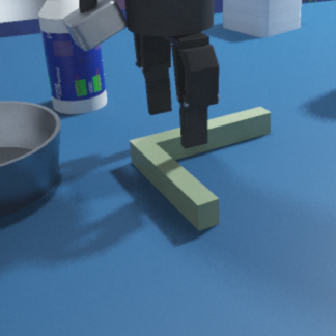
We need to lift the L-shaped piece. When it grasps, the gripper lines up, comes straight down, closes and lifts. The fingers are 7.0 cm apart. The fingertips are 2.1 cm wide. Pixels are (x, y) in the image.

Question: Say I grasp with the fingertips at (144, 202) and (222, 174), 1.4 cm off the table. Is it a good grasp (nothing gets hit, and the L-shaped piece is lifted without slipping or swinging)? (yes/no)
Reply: yes
